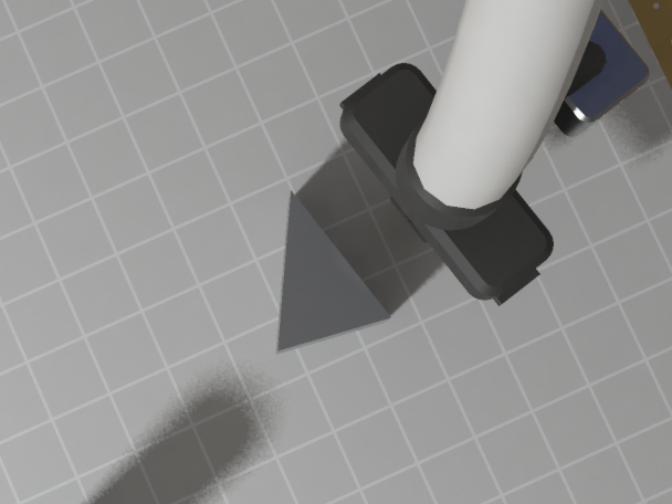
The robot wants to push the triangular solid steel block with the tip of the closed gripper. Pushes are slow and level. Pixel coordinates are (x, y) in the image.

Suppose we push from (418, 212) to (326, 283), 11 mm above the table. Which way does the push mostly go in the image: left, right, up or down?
left

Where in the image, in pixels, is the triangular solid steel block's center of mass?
(317, 289)

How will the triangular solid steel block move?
It slides along with almost no turn.
